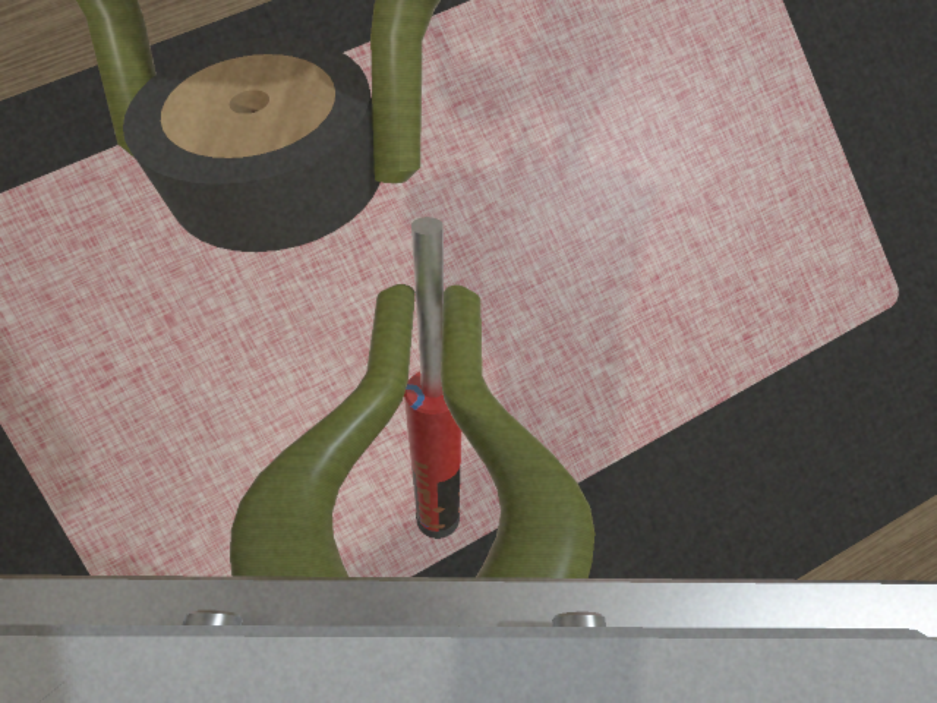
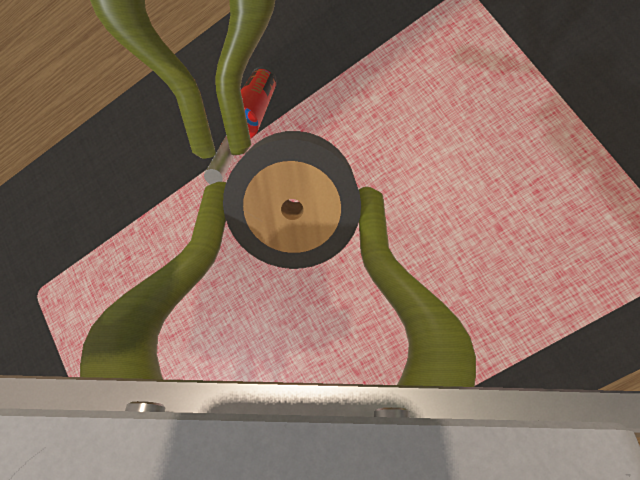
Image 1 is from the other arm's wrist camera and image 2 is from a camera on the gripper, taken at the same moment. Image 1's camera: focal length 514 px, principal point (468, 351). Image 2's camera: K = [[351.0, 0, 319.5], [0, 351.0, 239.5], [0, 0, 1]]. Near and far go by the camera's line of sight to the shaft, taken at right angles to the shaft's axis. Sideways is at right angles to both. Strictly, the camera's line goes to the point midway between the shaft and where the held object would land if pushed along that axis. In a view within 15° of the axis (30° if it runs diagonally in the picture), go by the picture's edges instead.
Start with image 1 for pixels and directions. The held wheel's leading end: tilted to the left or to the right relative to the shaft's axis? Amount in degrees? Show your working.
Leading end at (279, 177)
10 mm back along its center line: (256, 119)
If it were straight, that would be at (263, 112)
The difference has a component of 6.2 px to the left
At about 7.35 px/mm, that's 6.2 / 7.35 = 0.8 mm
Its back end leans asin(0.8 / 10) = 5° that way, so its leading end points to the right
Final answer: 5° right
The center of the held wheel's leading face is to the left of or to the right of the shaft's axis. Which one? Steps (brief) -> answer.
Leading end at (279, 177), shaft at (427, 225)
Gap along the axis ≈ 5.7 mm
Pushed straight on, it lands at (288, 209)
Its miss has a component of 135.3 px to the left
Scale that way ≈ 6.22 px/mm
Offset = 135.3 / 6.22 = 21.8 mm
Final answer: Left
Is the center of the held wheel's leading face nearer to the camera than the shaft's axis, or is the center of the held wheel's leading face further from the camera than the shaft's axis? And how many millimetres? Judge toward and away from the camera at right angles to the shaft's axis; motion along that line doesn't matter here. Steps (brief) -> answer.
Image 1: leading end at (279, 177), shaft at (427, 225)
Image 2: leading end at (295, 192), shaft at (213, 177)
Let g be the gap along the axis, d the offset away from image 1's camera, and s the offset to the right in image 1
s ≈ -21.8 mm
In image 1 it looks 7.9 mm out along the axis: 0.84 g + 0.53 d + 0.08 s = 7.9
In image 2 it looks 20.5 mm across the axis (right is positive): 0.79 d - 0.61 s = 20.5
Solving: g = 5.7 mm, d = 9.1 mm
Final answer: 9.1 mm further
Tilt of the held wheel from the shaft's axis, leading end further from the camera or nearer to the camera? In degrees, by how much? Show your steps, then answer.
Leading end at (279, 177)
10 mm back along its center line: (256, 119)
If it were straight, that would be at (263, 112)
The difference has a component of 5.7 px nearer to the camera
At about 2.86 px/mm, that's 5.7 / 2.86 = 2.0 mm
Its back end leans asin(2.0 / 10) = 12° that way, so its leading end points further from the camera
Final answer: 12° further
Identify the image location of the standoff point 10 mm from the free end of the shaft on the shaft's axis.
(424, 166)
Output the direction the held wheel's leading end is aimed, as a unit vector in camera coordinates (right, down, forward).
[0.01, 0.52, 0.85]
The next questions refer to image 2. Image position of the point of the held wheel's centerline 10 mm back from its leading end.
(293, 205)
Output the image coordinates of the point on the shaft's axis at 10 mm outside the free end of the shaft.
(203, 195)
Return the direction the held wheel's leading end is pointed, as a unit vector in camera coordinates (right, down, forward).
[0.00, -0.44, 0.90]
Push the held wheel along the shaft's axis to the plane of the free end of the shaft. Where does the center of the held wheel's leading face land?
(296, 182)
